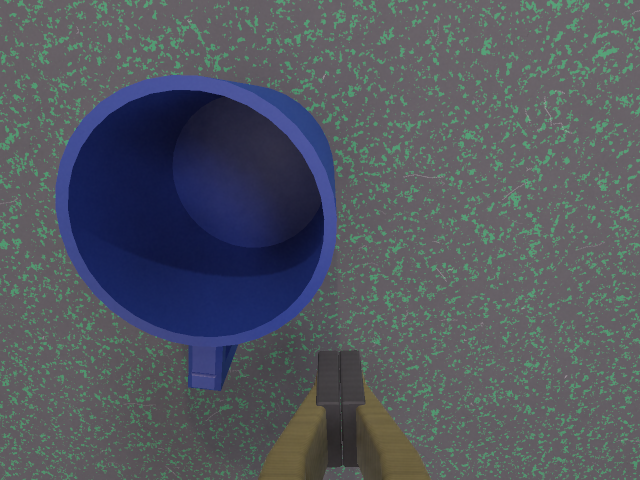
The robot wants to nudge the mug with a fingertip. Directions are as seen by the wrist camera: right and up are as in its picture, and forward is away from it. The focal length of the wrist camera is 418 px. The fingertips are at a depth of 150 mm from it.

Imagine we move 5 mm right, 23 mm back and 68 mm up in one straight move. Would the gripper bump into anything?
Yes
